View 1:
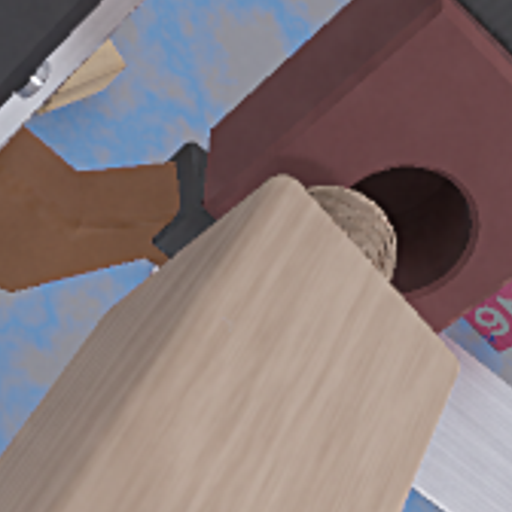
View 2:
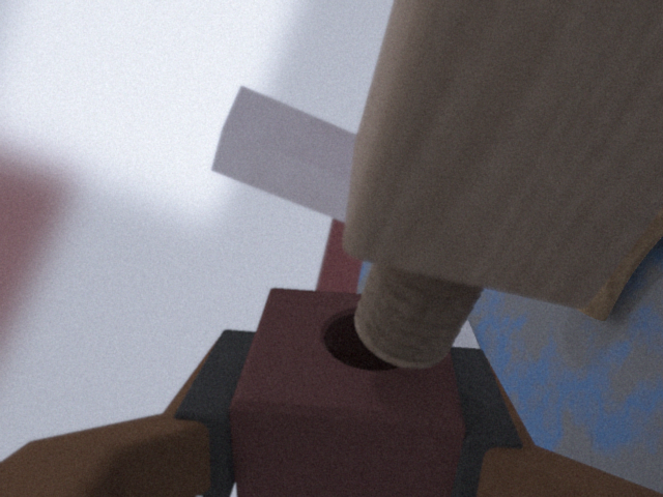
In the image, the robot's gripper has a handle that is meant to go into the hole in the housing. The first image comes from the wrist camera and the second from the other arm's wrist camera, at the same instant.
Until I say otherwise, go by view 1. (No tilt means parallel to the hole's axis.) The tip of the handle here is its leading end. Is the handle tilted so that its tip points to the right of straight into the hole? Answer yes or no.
yes
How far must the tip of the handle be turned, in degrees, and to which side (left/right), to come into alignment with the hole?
15 degrees, left
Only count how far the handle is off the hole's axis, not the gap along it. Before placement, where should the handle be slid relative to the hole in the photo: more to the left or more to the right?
It should be slid more to the right.
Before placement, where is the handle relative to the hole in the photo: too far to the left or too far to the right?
It's too far to the left.
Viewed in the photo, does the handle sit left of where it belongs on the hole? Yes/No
Yes
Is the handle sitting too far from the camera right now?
No
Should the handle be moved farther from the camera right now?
Yes
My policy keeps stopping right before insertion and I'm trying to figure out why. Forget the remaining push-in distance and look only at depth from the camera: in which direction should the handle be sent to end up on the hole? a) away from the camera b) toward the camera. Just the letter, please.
a
